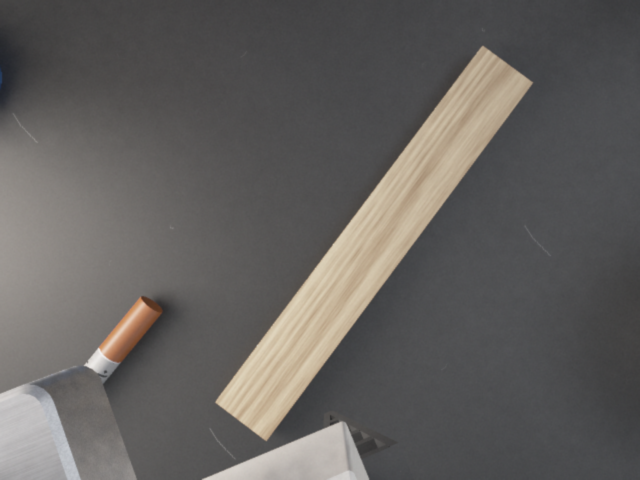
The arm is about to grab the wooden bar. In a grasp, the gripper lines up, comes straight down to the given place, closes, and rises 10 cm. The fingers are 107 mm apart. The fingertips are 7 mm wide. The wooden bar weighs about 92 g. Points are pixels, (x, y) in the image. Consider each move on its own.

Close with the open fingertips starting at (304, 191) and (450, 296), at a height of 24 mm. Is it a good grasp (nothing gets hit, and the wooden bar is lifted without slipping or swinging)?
No

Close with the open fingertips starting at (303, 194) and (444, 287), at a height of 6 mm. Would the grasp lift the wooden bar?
Yes

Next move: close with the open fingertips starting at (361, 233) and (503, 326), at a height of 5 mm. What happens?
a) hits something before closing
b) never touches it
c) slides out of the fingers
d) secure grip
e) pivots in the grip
a

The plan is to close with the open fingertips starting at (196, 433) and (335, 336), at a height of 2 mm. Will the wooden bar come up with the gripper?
No

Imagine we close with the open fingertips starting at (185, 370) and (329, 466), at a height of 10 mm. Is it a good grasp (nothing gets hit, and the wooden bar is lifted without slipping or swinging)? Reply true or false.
true

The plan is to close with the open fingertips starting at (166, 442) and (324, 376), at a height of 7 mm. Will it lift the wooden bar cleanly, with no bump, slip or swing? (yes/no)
no

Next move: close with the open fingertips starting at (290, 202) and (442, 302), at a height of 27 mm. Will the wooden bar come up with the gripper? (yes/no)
no
